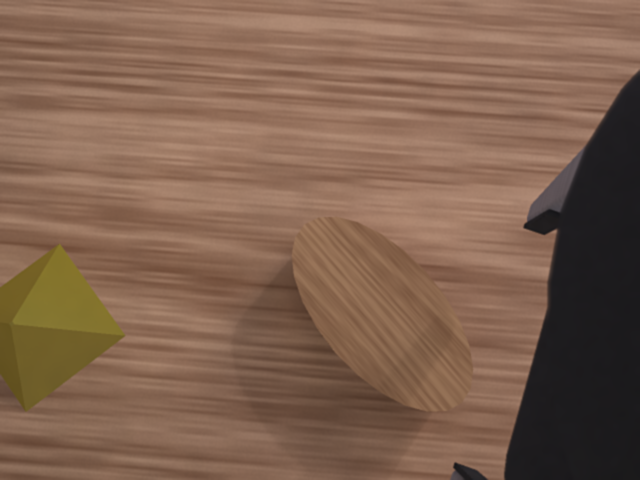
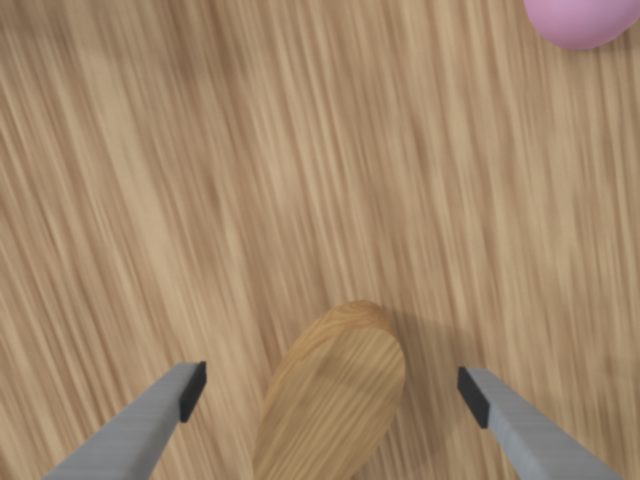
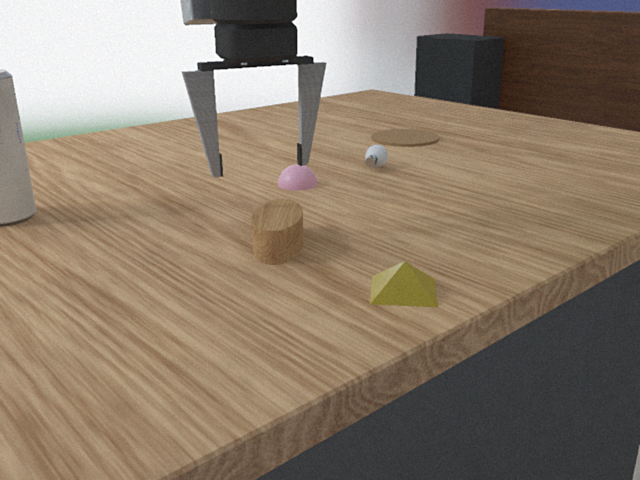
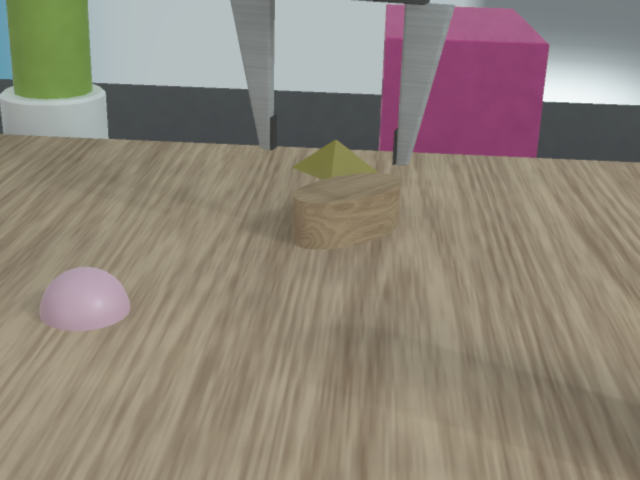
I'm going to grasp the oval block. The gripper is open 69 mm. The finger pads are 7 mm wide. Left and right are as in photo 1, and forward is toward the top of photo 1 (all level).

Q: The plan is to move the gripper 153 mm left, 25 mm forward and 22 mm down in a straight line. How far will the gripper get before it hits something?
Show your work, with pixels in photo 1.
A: Path of the gripper's tip: [500, 344] to [15, 269]
Height above the table: 56 mm to 34 mm
Nothing is in the way.
Answer: All the way
